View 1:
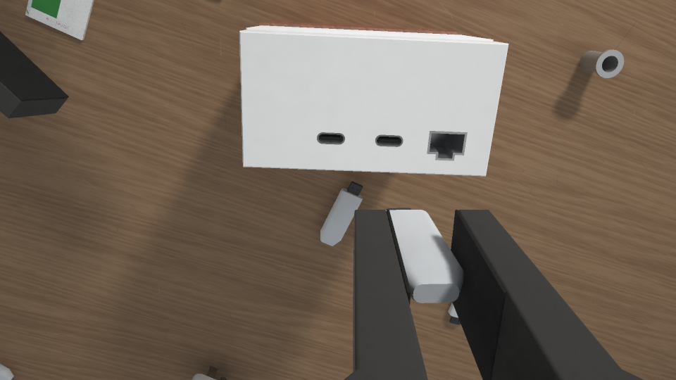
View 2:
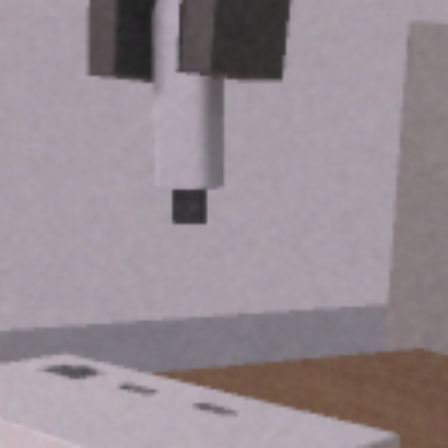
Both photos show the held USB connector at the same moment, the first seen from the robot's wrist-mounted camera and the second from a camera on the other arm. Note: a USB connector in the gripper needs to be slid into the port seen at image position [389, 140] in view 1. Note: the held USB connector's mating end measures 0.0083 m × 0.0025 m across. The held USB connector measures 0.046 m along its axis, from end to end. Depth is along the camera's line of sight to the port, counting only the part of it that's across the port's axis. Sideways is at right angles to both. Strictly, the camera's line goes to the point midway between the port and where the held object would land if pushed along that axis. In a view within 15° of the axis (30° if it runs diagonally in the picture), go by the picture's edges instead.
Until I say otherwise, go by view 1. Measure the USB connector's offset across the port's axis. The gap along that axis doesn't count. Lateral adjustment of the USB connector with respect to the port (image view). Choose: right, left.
Right

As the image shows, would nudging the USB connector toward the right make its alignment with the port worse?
No

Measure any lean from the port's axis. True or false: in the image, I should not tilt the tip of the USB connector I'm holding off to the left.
True

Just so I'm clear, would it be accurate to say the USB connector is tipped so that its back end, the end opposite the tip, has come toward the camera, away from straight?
Yes

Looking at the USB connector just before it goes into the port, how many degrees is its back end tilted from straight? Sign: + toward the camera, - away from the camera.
+1.6°

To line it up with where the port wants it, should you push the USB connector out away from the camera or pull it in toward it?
Pull in
